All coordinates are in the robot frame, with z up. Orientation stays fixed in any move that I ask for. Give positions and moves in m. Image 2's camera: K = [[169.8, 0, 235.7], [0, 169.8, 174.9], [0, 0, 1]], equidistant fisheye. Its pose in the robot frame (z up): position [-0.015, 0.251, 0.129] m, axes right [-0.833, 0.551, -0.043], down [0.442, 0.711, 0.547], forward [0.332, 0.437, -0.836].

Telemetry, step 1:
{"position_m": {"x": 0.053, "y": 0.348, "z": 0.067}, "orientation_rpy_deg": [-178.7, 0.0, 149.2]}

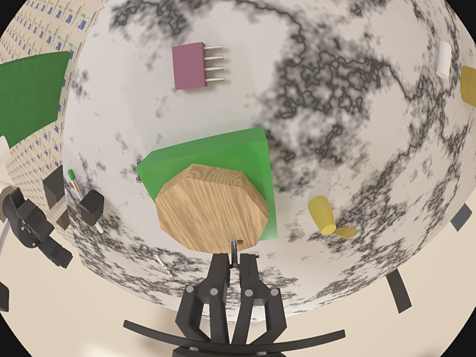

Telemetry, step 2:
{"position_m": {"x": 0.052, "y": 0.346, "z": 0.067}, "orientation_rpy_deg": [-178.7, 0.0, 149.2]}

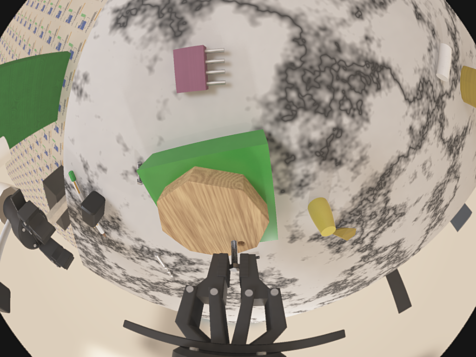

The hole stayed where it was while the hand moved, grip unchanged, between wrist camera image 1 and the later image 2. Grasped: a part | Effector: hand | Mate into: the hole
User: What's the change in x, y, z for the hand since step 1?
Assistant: {"x": -0.001, "y": -0.002, "z": 0.000}
